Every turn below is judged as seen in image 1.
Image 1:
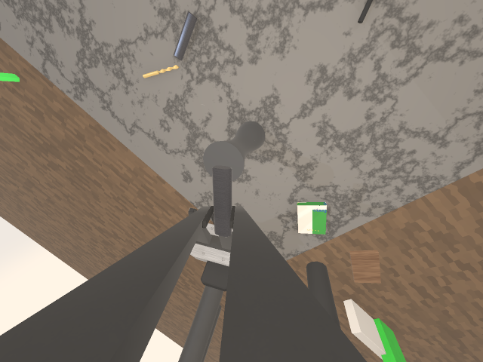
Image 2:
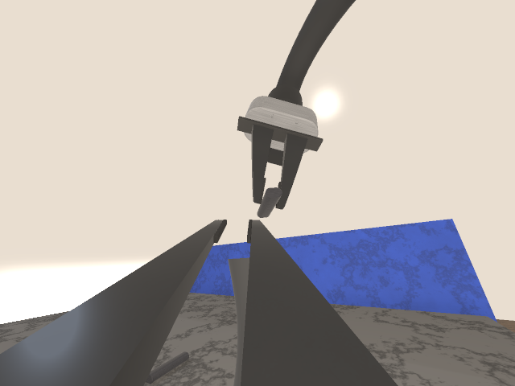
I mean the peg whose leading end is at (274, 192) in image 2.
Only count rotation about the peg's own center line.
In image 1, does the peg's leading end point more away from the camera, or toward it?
Away
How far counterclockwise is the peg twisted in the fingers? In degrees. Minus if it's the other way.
-19.2
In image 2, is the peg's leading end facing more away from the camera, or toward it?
Toward
